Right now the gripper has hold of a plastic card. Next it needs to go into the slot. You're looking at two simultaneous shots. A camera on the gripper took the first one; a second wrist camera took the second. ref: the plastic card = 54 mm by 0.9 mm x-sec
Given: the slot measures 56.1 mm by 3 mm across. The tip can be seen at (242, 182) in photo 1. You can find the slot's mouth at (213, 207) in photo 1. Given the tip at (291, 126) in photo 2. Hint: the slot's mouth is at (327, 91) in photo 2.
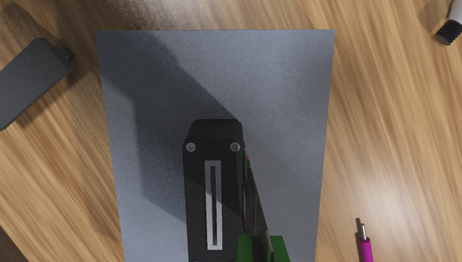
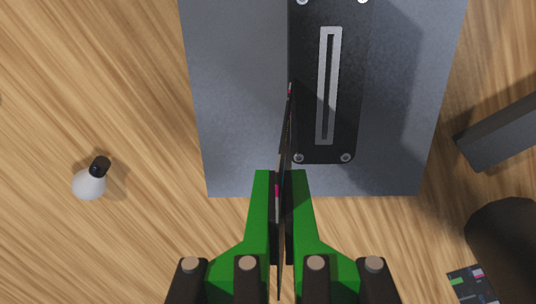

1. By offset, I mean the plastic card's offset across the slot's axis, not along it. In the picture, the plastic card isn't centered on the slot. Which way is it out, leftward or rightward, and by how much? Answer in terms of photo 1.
Rightward, 17.1 mm
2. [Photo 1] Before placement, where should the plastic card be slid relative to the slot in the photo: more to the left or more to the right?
It should be slid more to the left.
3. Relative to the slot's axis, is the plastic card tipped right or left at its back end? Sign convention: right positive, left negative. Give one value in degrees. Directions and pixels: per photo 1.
+4.8
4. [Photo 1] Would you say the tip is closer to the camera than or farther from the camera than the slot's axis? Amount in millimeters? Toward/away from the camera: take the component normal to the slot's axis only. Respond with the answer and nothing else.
19.3 mm closer
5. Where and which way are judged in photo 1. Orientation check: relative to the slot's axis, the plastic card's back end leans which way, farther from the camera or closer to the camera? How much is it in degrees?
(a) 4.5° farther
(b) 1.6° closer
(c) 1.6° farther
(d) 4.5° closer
a
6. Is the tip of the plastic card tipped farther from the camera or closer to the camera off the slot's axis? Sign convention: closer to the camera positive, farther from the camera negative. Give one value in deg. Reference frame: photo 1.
+4.5
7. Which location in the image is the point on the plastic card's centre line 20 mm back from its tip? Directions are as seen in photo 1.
(246, 201)
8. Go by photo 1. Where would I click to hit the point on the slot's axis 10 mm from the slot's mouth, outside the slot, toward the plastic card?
(212, 216)
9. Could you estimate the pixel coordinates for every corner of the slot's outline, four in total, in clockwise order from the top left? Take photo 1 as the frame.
(210, 166), (215, 166), (217, 245), (212, 245)
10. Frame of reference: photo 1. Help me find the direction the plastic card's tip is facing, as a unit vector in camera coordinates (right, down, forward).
[-0.07, -0.38, 0.92]
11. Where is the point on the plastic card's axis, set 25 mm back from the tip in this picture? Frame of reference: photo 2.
(288, 150)
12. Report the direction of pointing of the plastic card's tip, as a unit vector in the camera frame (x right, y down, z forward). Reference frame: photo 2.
[0.10, -0.49, 0.86]
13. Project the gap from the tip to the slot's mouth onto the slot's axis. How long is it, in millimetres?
2.4 mm
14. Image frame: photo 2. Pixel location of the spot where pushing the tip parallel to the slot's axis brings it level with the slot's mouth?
(290, 124)
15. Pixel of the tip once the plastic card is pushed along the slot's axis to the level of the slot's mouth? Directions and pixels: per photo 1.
(242, 180)
